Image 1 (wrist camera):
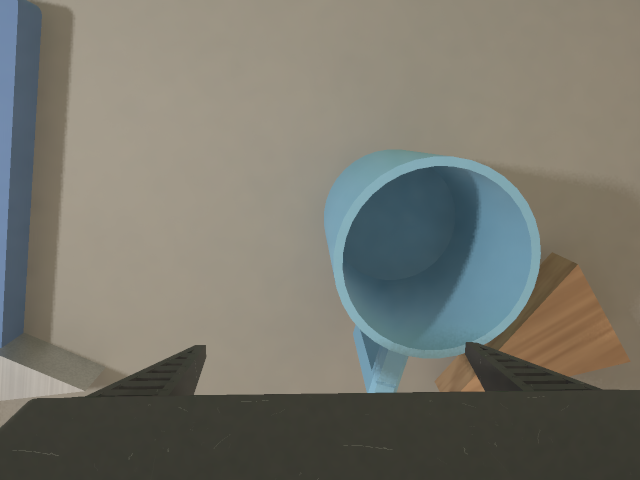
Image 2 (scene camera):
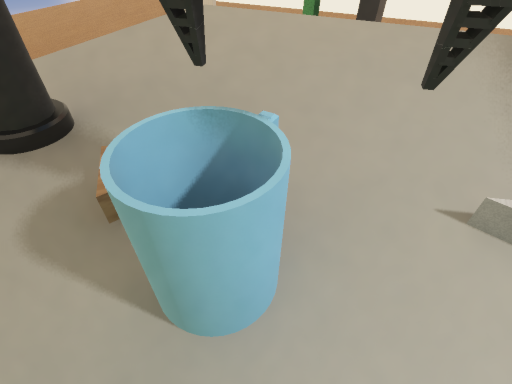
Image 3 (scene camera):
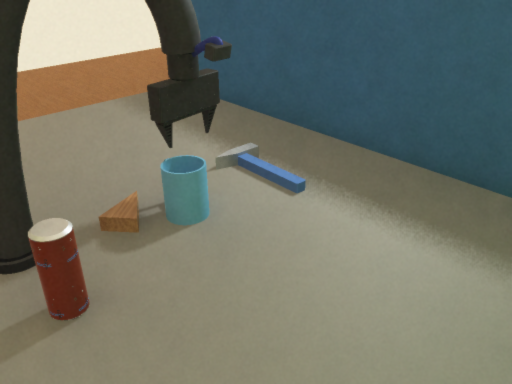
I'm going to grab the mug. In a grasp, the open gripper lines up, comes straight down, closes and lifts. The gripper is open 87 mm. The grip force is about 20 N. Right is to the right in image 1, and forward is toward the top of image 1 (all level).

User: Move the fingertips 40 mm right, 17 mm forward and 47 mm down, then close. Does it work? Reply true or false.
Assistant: true
